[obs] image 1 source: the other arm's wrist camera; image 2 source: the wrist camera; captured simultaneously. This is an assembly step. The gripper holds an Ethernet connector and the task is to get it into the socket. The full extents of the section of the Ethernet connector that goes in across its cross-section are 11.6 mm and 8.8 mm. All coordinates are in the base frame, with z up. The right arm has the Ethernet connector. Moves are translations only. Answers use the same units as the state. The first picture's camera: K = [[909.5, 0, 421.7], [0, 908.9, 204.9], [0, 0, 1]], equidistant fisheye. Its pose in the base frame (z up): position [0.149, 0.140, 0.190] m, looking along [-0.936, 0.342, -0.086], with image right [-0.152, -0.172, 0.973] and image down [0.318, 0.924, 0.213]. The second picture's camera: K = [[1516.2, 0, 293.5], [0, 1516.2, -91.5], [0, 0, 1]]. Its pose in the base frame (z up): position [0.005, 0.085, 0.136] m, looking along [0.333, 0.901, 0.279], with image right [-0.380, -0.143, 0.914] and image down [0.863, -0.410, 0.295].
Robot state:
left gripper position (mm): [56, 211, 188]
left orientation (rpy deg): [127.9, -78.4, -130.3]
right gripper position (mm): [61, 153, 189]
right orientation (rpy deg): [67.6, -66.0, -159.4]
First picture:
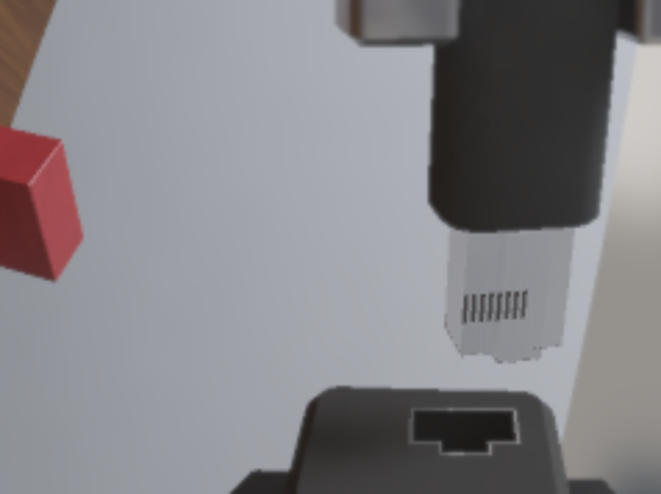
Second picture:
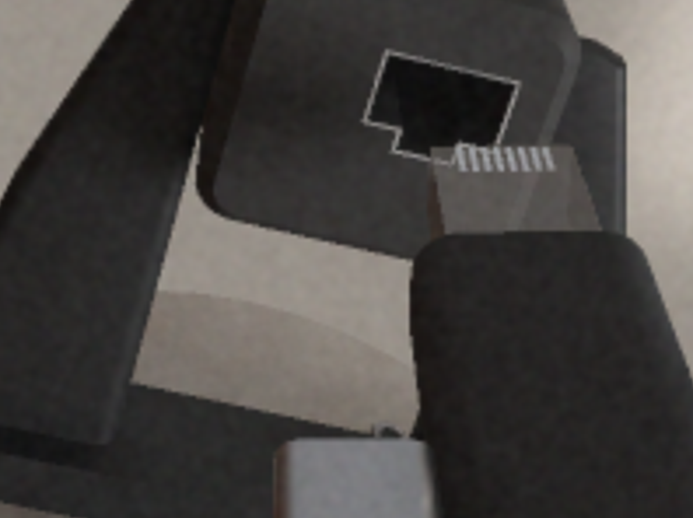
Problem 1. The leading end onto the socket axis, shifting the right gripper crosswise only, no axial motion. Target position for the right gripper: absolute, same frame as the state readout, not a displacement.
[62, 154, 185]
